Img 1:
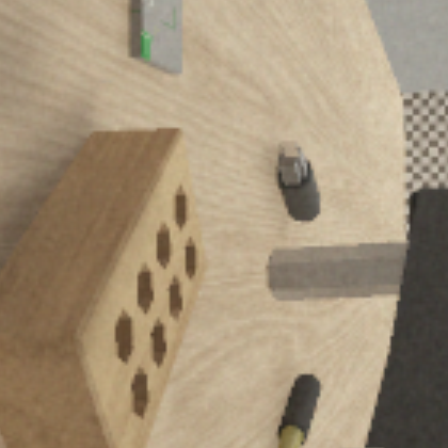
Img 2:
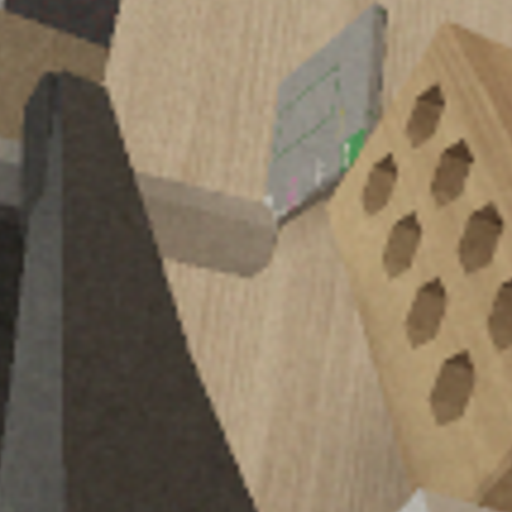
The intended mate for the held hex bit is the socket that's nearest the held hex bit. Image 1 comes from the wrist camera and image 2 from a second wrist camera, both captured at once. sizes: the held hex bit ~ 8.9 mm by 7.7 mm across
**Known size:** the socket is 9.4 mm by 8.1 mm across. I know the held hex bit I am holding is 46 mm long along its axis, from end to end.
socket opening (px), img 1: (145, 288)
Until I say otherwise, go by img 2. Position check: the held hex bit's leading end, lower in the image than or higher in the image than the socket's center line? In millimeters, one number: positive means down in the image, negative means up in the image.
-1.7
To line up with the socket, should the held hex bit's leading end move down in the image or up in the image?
down
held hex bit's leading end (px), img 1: (272, 275)
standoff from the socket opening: 21.8 mm
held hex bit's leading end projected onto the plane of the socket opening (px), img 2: (419, 295)
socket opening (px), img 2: (426, 313)
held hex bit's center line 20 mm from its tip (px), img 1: (389, 269)
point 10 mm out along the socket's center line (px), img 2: (356, 289)
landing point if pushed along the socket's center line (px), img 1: (150, 276)
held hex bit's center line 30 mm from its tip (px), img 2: (17, 183)
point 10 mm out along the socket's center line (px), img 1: (201, 288)
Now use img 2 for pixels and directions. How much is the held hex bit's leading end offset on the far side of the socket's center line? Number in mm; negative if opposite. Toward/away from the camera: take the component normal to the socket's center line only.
+3.0
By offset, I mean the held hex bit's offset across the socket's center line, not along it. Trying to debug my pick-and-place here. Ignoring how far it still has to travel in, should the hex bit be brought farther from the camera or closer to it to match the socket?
Closer
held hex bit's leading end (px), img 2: (264, 242)
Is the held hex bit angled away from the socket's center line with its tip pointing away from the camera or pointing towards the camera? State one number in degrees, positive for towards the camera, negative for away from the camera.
0
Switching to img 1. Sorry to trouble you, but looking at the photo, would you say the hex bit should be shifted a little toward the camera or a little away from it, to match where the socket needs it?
toward
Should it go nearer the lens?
Yes
